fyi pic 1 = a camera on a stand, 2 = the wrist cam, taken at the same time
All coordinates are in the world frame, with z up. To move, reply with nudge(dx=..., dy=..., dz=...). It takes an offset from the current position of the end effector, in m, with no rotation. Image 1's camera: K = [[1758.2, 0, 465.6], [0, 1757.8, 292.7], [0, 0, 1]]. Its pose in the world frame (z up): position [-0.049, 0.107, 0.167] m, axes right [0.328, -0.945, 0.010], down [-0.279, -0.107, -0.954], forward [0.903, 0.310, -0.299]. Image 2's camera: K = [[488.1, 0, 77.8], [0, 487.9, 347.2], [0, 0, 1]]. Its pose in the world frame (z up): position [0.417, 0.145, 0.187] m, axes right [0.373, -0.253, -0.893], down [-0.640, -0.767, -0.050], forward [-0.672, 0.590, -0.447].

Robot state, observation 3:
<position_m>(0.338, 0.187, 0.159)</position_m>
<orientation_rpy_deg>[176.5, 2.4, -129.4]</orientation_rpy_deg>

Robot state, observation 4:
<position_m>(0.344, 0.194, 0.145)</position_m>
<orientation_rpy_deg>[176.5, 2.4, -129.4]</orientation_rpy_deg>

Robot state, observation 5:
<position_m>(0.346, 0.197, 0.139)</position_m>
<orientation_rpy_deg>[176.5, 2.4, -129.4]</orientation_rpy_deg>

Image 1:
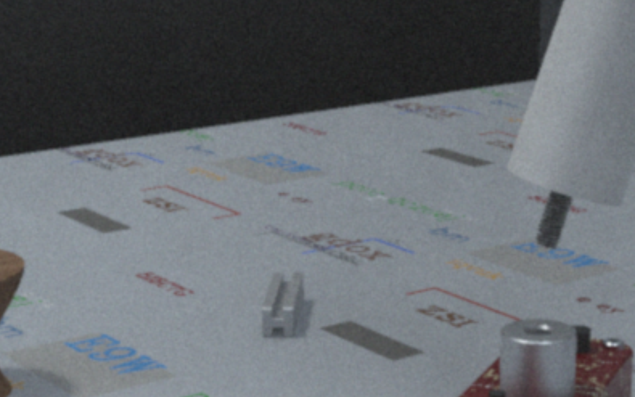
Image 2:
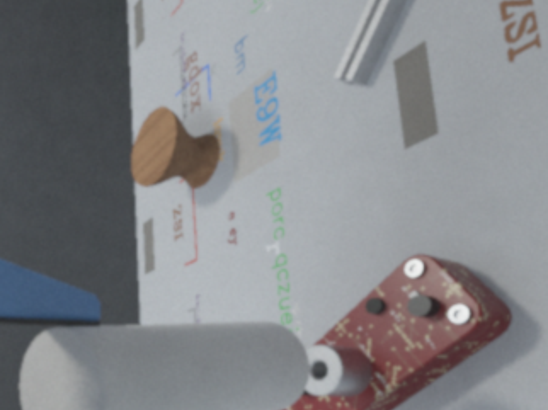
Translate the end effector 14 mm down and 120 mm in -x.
nudge(dx=-0.120, dy=0.000, dz=-0.014)
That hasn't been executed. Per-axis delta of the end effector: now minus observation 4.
(0.002, 0.003, -0.006)
